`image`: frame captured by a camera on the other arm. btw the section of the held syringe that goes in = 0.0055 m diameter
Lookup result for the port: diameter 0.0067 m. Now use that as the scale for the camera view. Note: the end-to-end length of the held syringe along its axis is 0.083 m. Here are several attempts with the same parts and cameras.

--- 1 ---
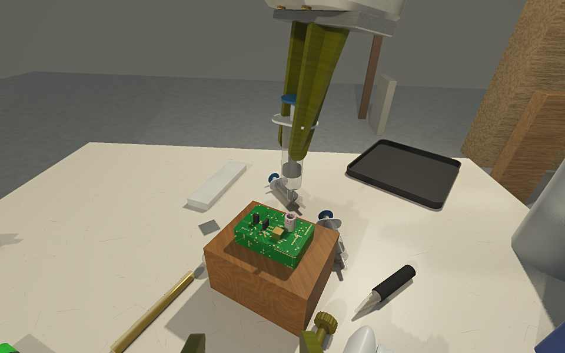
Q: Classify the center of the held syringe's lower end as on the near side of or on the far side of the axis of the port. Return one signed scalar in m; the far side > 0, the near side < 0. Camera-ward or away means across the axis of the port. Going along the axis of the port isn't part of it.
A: 0.0003
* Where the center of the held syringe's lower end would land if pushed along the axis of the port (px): (289, 216)
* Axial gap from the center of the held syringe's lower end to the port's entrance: 0.0173 m

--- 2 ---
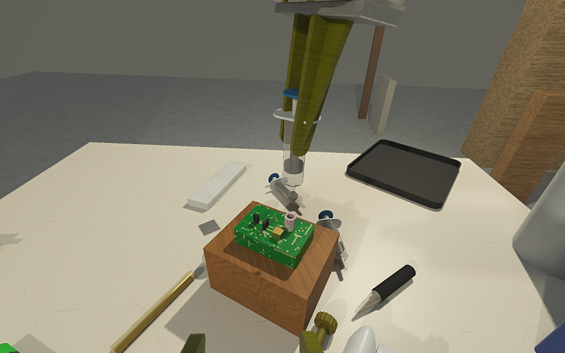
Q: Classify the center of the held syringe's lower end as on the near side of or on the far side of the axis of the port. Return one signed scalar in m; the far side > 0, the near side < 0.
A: 0.0000
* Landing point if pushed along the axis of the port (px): (290, 216)
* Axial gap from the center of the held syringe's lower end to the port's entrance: 0.0211 m

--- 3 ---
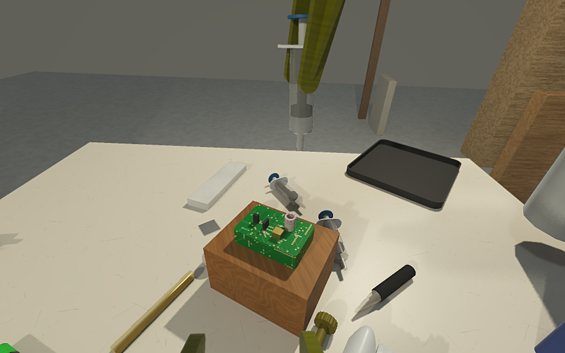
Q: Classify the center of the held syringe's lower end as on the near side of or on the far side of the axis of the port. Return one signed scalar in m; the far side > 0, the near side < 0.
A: 0.0015
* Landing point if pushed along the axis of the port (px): (295, 215)
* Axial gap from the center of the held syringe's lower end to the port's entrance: 0.0627 m

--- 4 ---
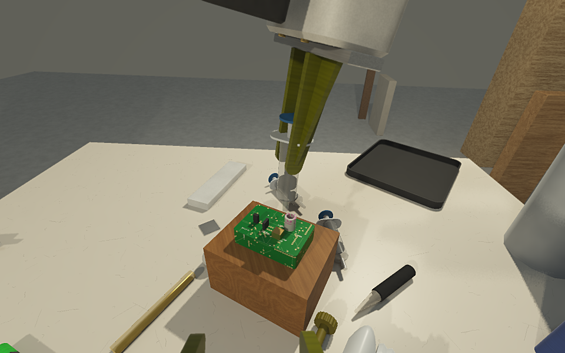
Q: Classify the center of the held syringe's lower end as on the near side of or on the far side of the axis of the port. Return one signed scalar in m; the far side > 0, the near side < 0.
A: 0.0050
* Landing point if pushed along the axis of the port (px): (285, 212)
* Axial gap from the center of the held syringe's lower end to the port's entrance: 0.0025 m
